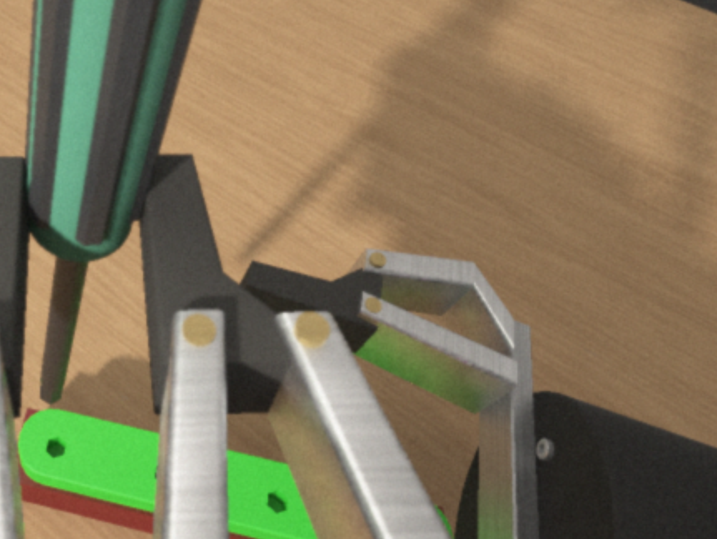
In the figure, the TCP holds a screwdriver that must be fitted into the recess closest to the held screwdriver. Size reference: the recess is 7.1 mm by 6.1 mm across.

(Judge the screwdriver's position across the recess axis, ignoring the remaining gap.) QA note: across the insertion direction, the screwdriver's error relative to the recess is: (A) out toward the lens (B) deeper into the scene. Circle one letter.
A
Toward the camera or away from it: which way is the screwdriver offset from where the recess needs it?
Toward
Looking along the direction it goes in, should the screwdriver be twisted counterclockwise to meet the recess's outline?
No.
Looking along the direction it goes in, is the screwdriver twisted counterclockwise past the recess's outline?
Yes.
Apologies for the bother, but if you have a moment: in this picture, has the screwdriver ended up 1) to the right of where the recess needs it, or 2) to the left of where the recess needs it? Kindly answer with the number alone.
2
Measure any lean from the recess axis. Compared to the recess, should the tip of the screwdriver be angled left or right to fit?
Right.
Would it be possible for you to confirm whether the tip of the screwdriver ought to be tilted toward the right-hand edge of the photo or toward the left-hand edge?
It ought to be tilted toward the right-hand edge.
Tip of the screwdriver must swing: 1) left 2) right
2
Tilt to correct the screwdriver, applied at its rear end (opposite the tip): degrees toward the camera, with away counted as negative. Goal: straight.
-3°
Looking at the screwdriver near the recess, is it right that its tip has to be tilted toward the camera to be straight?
Yes
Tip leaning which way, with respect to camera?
Away from the camera.
